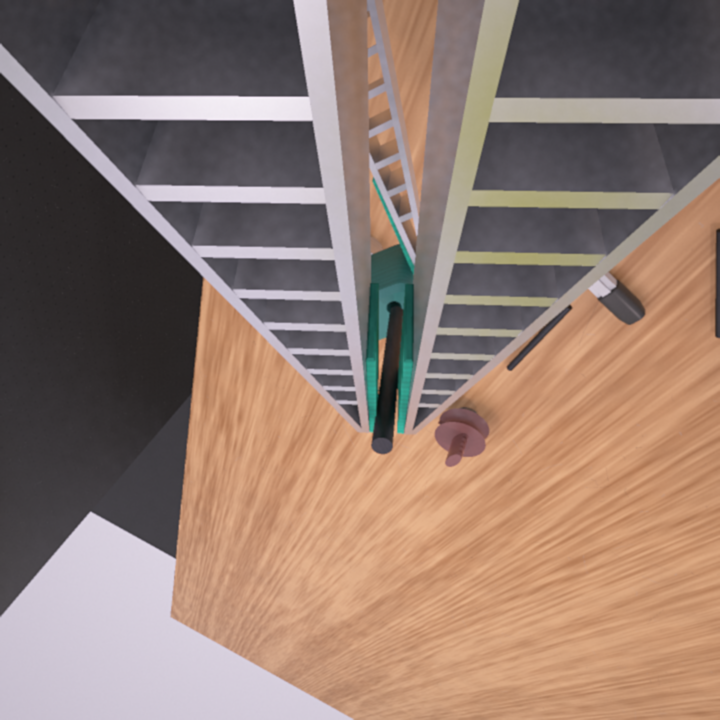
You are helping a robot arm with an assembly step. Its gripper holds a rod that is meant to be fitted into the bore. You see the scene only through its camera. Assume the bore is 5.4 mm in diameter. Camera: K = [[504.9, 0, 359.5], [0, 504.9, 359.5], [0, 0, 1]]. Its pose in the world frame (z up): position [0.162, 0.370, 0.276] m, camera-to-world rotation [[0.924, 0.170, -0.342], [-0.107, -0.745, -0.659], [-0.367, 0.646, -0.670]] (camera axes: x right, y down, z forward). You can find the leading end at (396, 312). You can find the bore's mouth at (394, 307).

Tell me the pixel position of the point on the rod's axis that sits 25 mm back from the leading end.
(392, 352)

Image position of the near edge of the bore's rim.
(394, 301)

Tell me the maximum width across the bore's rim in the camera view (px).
16

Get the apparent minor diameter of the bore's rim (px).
13

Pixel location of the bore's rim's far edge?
(394, 314)

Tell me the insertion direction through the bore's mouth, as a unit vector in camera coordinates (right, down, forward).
[0.06, -0.62, 0.78]

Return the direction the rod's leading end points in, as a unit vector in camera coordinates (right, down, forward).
[0.11, -0.53, 0.84]

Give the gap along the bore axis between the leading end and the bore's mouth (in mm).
4.8

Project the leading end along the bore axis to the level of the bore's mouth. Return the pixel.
(396, 305)

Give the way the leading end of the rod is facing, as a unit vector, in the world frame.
[-0.27, -0.17, -0.95]

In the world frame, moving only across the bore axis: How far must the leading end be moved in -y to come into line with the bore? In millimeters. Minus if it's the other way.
0.9

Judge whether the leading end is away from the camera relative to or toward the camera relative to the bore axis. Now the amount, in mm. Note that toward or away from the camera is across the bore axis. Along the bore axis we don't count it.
1.0 mm toward

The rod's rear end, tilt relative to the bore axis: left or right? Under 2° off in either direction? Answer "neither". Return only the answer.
Left

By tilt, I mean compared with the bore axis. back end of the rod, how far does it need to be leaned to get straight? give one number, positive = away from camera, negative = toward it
+6°

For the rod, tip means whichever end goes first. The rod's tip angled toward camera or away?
away

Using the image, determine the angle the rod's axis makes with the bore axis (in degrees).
6
